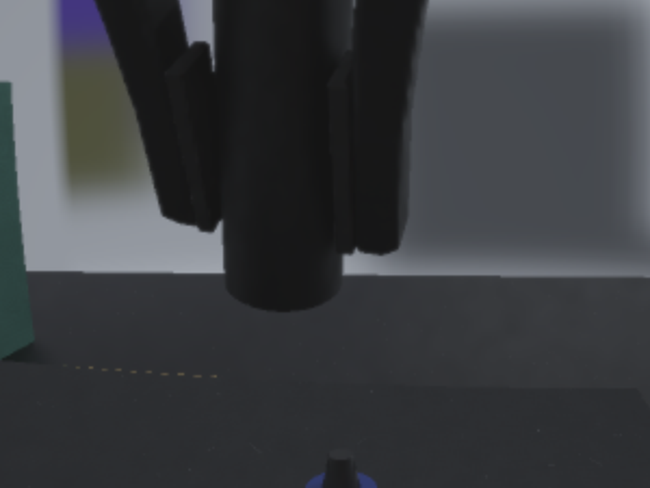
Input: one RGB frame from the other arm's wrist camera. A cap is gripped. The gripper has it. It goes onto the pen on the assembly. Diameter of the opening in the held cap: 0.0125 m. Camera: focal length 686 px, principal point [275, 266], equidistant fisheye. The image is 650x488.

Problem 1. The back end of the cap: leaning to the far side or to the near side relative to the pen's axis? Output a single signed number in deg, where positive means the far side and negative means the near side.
-18

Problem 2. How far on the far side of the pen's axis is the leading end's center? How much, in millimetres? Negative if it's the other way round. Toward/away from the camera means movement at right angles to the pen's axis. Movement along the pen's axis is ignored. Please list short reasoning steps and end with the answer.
Leading end at [283, 281], pen at [341, 454]
Gap along the axis ≈ 24.6 mm
Pushed straight on, it lands at [290, 443]
Its miss has a component of 12.7 px to the far side
Scale that way ≈ 3.09 px/mm
Offset = 12.7 / 3.09 = 4.1 mm
=> 4.1
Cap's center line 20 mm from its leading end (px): [283, 141]
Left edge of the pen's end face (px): [328, 454]
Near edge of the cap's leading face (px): [281, 313]
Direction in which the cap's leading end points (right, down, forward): [0.00, 0.87, 0.49]
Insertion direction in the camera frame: [0.04, 0.98, 0.20]
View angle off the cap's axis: 60°
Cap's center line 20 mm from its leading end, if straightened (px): [276, 133]
